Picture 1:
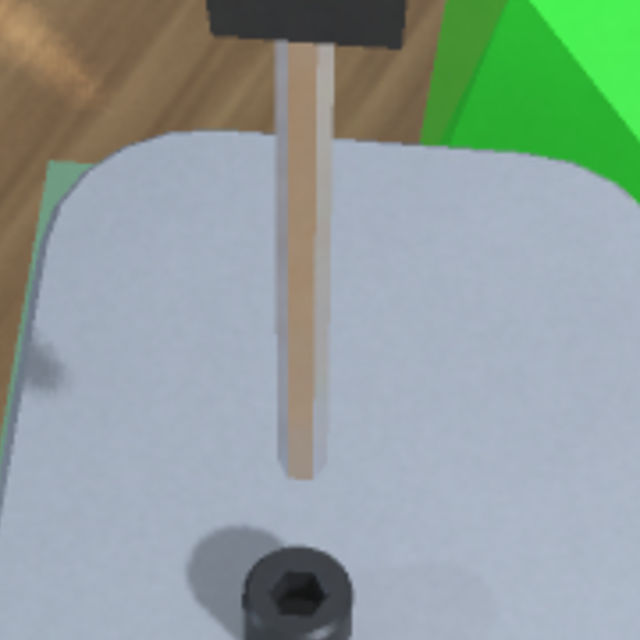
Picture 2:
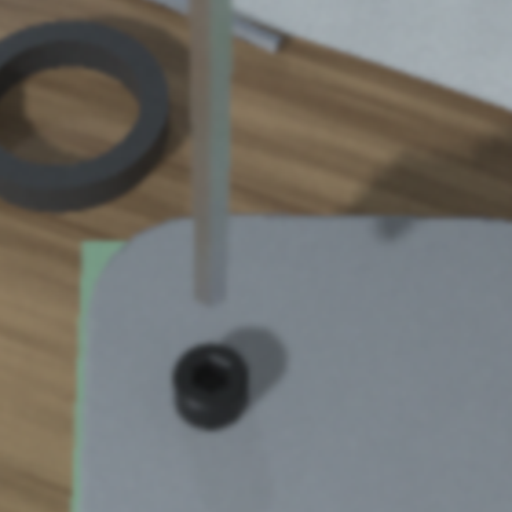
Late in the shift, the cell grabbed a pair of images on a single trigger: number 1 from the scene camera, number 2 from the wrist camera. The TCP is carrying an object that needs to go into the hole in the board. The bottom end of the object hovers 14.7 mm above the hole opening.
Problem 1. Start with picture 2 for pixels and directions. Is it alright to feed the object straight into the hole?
Yes. It's lined up and straight, so guide it straight in.
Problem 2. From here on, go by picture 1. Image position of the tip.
(302, 462)
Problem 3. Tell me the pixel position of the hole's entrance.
(297, 590)
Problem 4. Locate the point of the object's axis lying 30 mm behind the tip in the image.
(304, 153)
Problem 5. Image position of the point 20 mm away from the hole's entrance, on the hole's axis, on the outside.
(301, 412)
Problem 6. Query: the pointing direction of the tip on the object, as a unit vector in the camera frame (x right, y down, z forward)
[-0.02, 0.68, 0.74]
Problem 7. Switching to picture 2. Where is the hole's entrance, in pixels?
(210, 374)
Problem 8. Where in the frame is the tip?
(210, 293)
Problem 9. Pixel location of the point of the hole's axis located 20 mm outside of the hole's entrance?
(210, 258)
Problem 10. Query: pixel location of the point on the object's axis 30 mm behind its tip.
(210, 56)
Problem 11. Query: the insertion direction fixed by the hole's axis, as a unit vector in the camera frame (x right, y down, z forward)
[0.00, 0.34, 0.94]
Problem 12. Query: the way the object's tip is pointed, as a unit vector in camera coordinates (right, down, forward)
[0.00, 0.34, 0.94]
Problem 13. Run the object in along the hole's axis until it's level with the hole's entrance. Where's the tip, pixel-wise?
(210, 375)
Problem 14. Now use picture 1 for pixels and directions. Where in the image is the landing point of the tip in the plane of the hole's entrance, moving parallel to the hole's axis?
(299, 591)
